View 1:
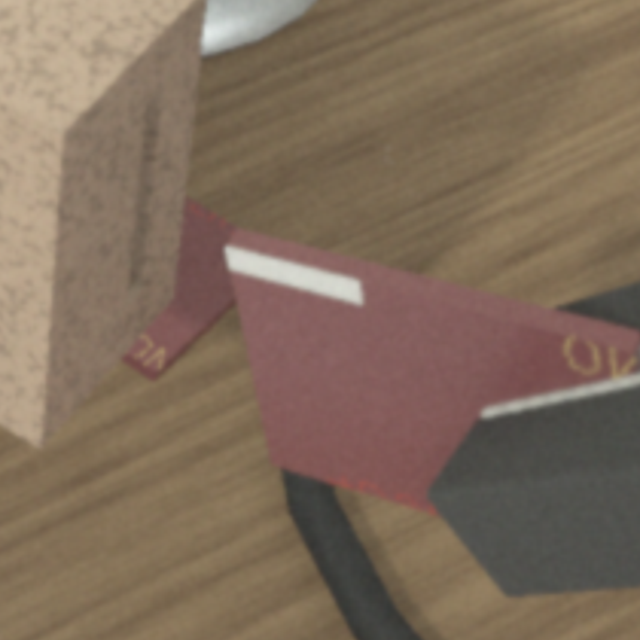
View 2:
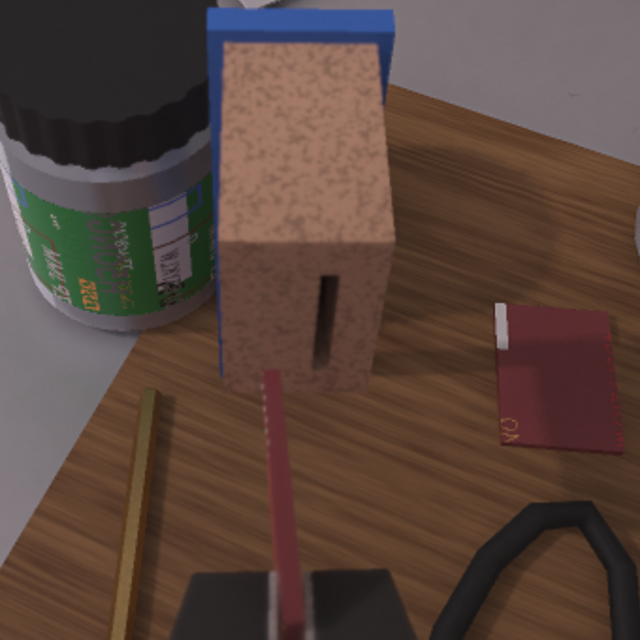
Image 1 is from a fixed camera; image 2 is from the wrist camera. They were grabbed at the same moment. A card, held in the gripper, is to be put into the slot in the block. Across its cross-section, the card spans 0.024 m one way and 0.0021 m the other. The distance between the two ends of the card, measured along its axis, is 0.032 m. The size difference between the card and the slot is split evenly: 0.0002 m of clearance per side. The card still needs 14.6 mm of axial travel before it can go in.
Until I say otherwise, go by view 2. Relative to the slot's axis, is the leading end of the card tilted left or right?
left
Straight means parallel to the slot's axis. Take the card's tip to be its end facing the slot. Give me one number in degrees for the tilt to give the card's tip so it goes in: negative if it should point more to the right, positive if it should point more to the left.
-4°
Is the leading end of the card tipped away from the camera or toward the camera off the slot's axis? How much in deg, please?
15 deg away
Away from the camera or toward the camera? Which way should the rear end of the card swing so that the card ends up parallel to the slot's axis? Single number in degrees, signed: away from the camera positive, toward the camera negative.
15
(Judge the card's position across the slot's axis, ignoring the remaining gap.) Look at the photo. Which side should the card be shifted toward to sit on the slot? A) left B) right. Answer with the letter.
B
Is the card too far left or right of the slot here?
left
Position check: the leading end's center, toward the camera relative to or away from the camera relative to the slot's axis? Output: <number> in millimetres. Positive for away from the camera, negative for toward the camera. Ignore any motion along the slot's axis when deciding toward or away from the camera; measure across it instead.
1.3
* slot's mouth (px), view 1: [143, 201]
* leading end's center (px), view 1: [253, 349]
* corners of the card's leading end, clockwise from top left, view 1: [236, 227], [281, 445], [269, 463], [223, 245]
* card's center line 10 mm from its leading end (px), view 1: [369, 382]
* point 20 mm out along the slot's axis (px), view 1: [358, 314]
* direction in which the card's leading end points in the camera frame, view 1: [-0.81, -0.16, 0.56]
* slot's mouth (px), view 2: [324, 325]
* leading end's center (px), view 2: [273, 435]
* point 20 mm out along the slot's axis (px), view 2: [330, 471]
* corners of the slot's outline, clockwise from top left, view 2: [320, 274], [340, 274], [328, 370], [311, 370]
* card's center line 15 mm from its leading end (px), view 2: [283, 540]
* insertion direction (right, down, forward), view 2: [-0.01, -0.79, 0.62]
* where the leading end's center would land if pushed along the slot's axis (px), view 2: [273, 332]
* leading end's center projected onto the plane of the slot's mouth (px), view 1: [97, 264]
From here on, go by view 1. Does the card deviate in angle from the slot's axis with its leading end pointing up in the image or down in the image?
down
